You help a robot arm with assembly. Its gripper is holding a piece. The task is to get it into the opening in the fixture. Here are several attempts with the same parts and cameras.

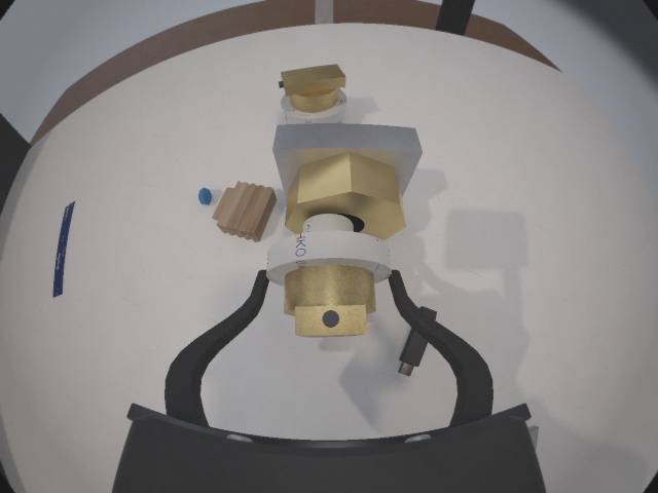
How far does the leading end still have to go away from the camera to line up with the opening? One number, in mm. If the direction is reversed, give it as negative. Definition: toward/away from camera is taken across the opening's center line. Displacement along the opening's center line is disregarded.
+6.1

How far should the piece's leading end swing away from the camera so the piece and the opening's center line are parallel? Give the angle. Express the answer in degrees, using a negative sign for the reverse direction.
-1

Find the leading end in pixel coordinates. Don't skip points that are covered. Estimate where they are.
(327, 225)

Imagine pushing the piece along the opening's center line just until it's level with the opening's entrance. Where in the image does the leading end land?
(327, 221)

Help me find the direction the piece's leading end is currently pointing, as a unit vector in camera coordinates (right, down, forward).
[-0.03, -0.93, 0.37]

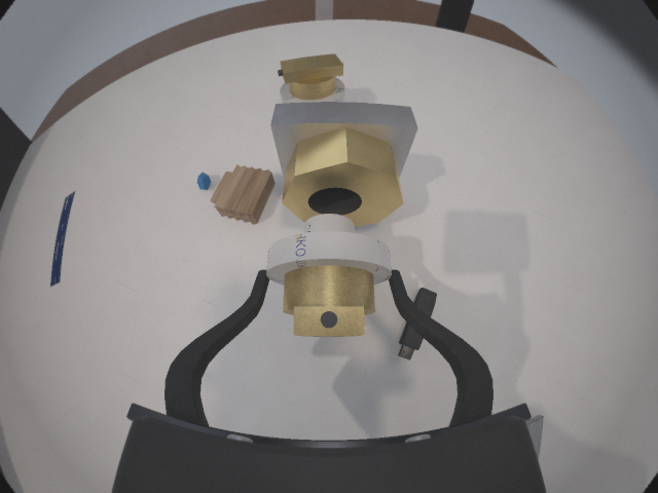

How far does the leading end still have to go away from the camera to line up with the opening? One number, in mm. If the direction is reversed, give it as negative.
+0.9

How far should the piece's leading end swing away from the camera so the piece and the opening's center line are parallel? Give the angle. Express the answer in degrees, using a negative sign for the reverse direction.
0

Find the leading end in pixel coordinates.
(329, 225)

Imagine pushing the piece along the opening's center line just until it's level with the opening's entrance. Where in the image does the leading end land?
(329, 202)

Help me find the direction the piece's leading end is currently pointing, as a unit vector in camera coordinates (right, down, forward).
[0.00, -0.93, 0.36]

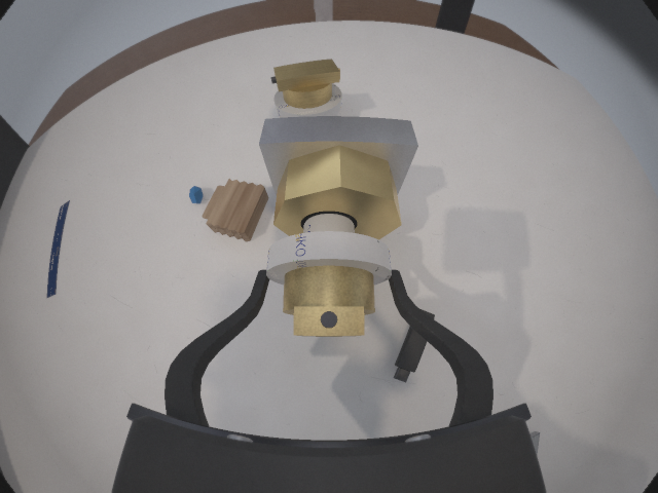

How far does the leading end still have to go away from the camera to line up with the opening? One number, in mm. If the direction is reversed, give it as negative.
0.0

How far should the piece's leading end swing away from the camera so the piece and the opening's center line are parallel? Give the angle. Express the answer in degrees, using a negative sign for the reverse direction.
0

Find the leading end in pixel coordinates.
(329, 225)

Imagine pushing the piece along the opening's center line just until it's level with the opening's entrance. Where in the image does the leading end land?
(329, 224)

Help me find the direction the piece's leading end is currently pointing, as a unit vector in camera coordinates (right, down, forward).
[0.00, -0.93, 0.36]

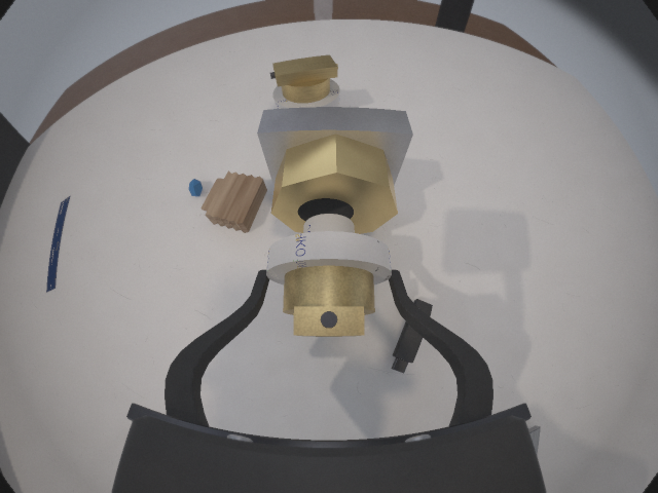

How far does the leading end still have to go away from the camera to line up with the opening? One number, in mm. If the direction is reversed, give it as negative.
-1.1

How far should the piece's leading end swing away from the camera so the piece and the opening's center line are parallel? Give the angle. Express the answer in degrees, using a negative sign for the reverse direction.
0

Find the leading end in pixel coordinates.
(328, 225)

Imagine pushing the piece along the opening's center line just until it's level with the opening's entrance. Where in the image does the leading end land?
(328, 214)

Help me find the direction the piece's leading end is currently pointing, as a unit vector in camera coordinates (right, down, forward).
[0.00, -0.93, 0.36]

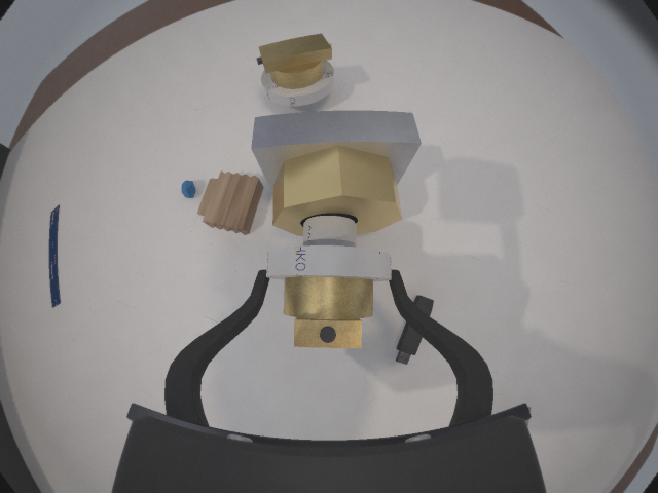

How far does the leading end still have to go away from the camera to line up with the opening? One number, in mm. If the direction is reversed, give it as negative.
+2.6

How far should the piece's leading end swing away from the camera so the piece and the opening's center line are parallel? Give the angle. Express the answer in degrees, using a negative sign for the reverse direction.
+1

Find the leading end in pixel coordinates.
(330, 223)

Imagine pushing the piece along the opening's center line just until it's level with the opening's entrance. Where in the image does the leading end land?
(329, 220)

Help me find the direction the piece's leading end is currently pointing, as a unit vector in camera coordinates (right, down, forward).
[0.02, -0.98, 0.18]

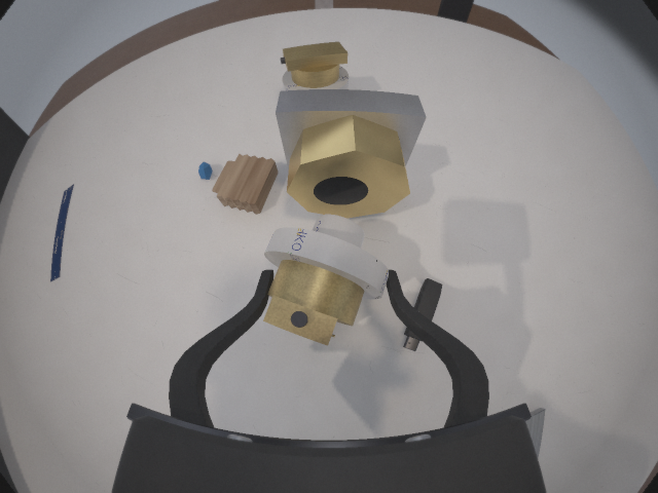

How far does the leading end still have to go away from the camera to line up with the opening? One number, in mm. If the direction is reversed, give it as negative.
-2.2

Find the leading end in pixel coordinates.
(340, 227)

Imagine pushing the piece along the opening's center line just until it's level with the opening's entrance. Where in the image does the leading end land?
(340, 194)

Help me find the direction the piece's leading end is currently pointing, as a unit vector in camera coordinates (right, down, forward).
[0.33, -0.89, 0.30]

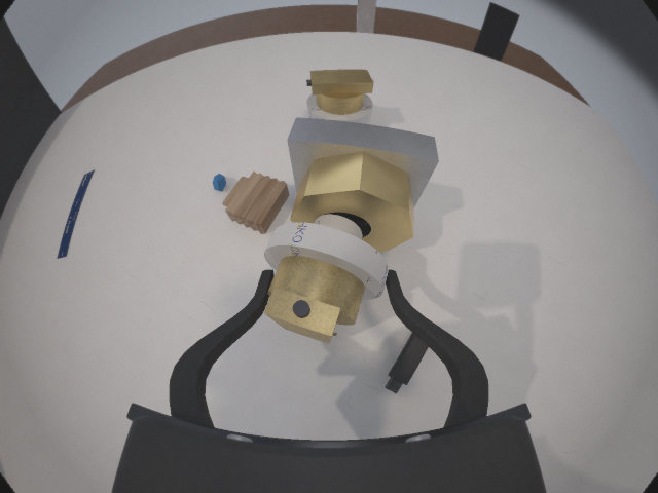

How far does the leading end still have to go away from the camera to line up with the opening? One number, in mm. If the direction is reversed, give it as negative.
+1.5

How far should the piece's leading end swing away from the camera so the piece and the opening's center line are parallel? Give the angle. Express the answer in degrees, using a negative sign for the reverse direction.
-2

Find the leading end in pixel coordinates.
(338, 228)

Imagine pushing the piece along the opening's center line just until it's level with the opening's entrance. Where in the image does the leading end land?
(339, 225)

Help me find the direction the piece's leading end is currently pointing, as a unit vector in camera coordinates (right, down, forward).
[0.30, -0.86, 0.42]
